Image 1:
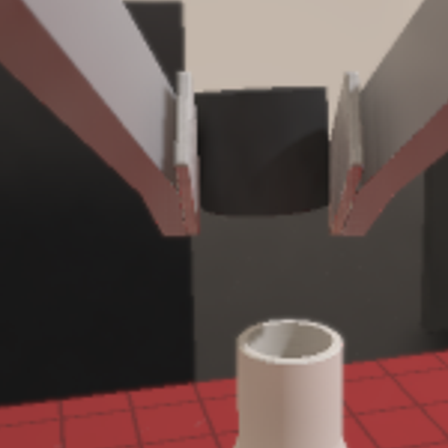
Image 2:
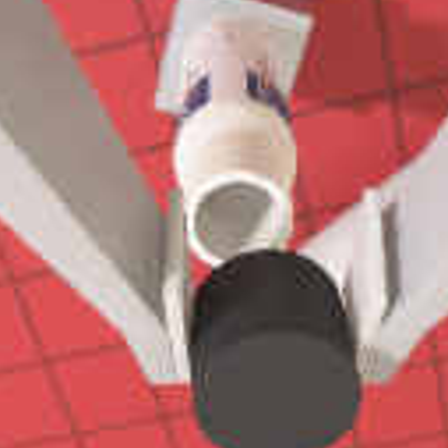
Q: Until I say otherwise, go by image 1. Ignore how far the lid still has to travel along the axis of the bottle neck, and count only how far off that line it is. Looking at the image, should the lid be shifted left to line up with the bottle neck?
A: No
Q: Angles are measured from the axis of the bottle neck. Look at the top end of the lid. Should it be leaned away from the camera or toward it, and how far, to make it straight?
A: Toward the camera, 5 degrees
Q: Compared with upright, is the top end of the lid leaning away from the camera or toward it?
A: away
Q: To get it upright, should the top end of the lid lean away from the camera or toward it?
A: toward
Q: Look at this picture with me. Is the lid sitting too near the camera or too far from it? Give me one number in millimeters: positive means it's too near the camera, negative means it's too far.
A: -3.1 mm
